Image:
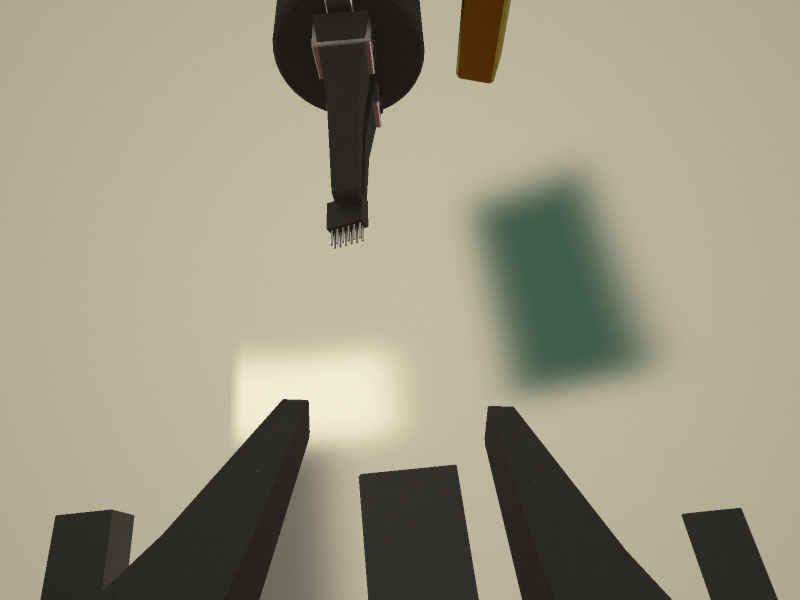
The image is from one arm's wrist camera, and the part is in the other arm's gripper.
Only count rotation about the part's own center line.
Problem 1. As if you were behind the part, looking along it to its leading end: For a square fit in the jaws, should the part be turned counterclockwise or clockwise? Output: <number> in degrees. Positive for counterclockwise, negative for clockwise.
18

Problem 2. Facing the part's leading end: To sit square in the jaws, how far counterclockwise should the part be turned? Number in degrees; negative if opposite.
-18
